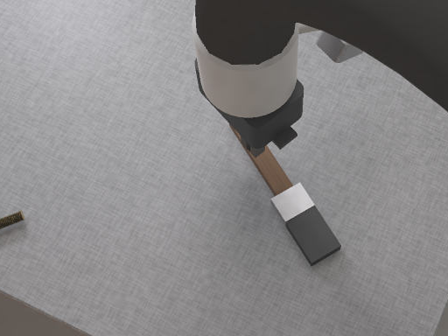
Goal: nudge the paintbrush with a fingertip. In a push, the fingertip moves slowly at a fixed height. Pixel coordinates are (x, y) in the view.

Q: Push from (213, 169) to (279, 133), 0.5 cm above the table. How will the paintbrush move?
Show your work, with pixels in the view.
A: In the view, it goes mostly right.
The center of mass is at (284, 191).
The push's line passes above the center of mass.
Pushing right, above the center of mass, turns it clockwise.
Answer: It slides, and turns clockwise by about 25° (seen from above).
